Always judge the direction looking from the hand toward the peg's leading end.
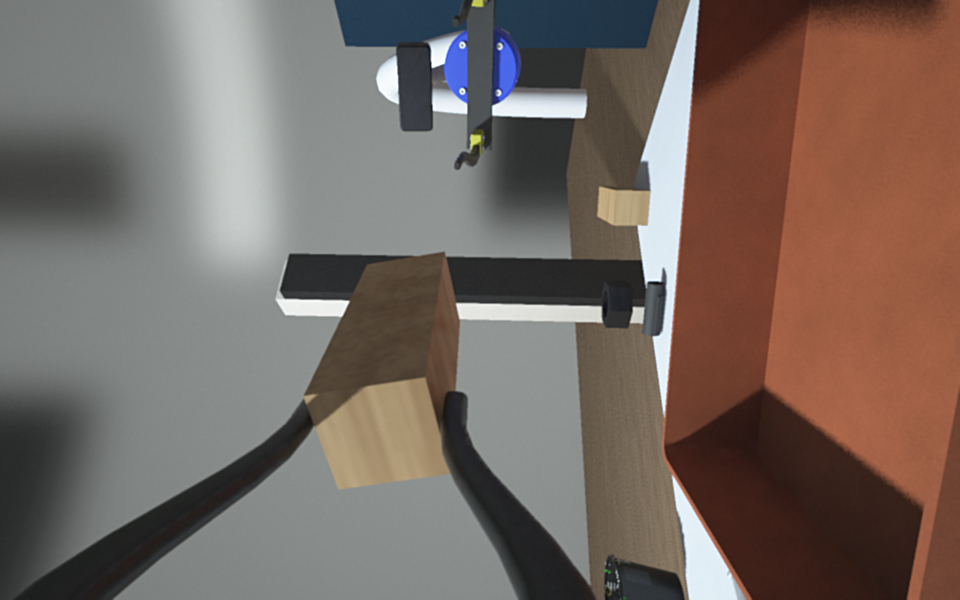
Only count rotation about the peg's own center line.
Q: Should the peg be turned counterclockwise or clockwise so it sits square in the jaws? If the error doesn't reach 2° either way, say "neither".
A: clockwise
